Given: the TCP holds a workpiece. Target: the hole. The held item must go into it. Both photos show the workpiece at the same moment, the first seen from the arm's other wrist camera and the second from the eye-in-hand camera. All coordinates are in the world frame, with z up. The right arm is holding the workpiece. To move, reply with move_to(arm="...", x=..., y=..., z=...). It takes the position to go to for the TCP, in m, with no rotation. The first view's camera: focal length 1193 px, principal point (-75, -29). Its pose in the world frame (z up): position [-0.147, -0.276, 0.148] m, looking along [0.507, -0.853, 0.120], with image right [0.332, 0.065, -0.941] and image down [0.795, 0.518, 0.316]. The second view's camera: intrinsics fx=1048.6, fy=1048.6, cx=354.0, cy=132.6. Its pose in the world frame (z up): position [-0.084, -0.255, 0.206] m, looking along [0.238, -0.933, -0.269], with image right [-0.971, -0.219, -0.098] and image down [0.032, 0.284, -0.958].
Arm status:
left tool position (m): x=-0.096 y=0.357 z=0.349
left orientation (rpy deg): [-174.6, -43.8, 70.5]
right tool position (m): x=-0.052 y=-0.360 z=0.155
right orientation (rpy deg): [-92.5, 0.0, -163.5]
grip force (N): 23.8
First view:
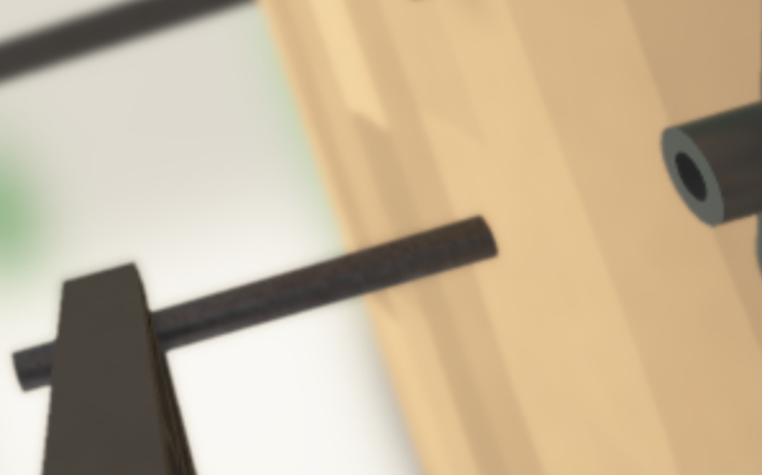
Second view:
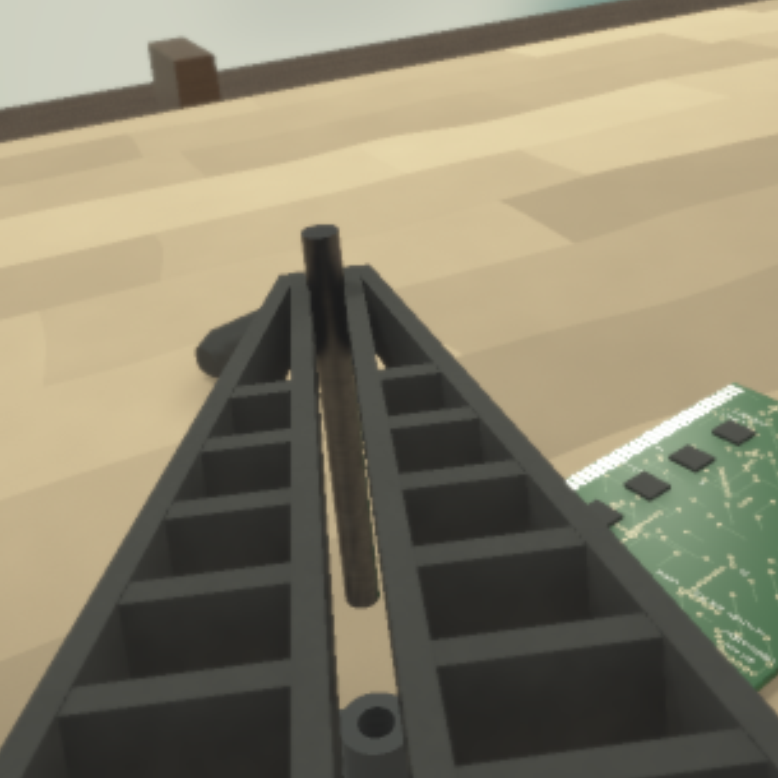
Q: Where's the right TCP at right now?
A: x=-0.052 y=-0.360 z=0.155

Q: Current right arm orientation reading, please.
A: [-92.5, 0.0, -163.5]

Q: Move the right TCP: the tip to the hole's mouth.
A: move_to(arm="right", x=-0.052, y=-0.360, z=0.136)
